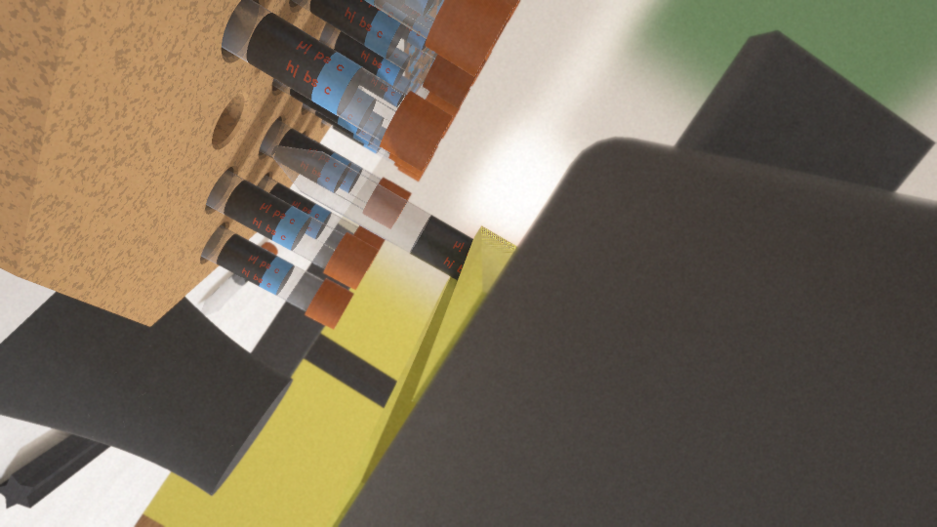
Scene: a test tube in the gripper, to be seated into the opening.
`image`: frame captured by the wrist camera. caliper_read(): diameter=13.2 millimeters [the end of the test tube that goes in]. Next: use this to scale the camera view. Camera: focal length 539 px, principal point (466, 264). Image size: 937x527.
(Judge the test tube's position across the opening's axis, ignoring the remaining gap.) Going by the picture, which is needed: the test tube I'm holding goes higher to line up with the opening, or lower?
higher
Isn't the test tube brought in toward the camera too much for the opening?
Yes
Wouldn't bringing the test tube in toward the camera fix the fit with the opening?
No
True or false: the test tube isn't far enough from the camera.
True
